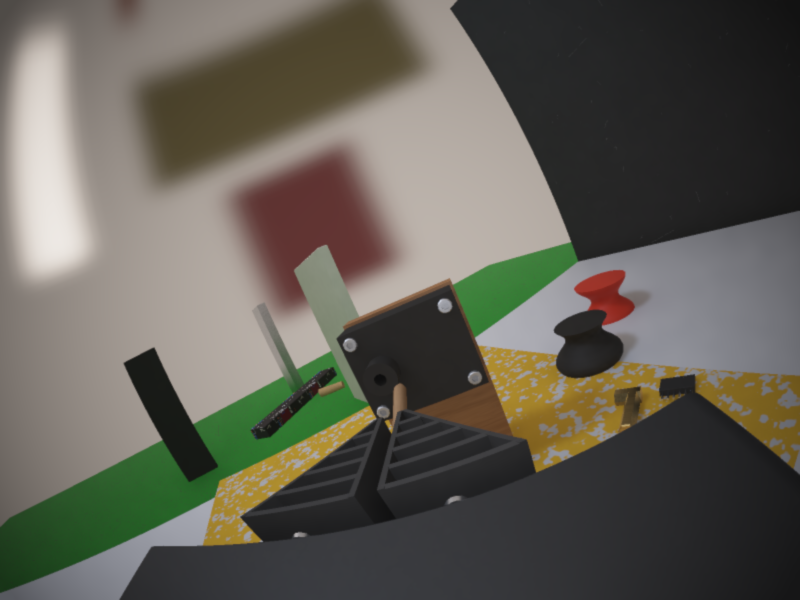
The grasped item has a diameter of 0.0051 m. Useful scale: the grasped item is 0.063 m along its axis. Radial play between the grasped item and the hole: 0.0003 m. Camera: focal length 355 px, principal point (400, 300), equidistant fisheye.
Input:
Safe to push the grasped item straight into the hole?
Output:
No. Tilt the grasped item's back end 7 degrees left and 4 degrees toward the camera, pivoting on its tip. Move the grasped item 0.90 cm left and 0.63 cm away from the camera. Then push it straight in.
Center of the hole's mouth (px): (380, 380)
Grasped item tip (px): (400, 386)
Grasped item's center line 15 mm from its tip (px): (400, 405)
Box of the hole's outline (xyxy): [374, 374, 386, 385]
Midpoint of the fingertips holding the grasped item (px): (399, 433)
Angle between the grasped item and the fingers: 0 degrees
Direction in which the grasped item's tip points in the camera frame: [0.00, -0.25, 0.97]
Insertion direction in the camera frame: [0.10, -0.16, 0.98]
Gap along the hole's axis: 1.47 cm
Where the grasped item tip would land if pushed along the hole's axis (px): (403, 373)
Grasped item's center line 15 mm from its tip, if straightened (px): (396, 402)
